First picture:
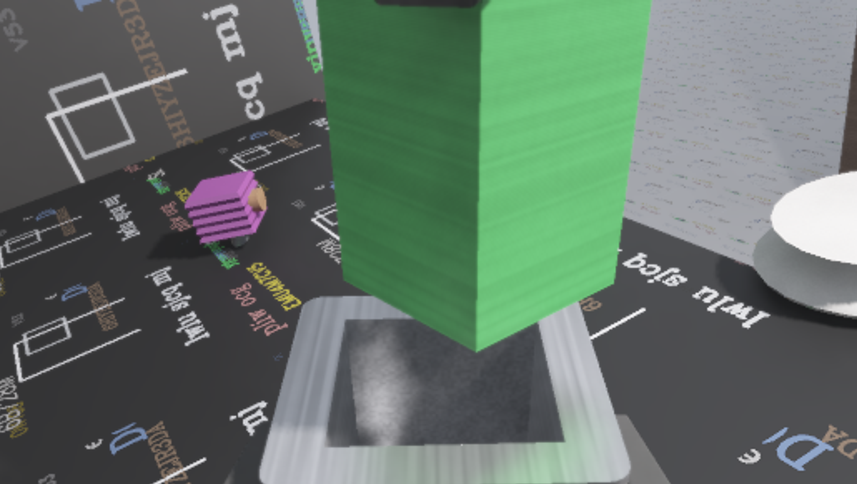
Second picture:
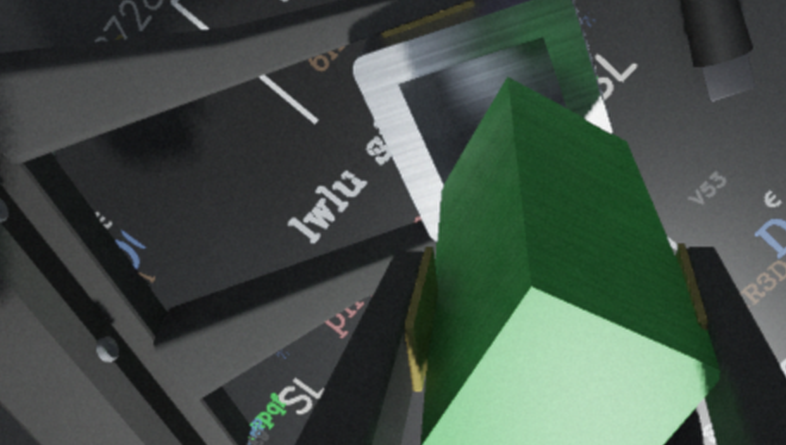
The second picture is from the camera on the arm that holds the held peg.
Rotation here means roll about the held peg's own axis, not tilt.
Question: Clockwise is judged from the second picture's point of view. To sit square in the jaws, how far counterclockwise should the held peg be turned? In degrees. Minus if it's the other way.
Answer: 31.9
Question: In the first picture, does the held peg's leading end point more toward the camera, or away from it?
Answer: Away
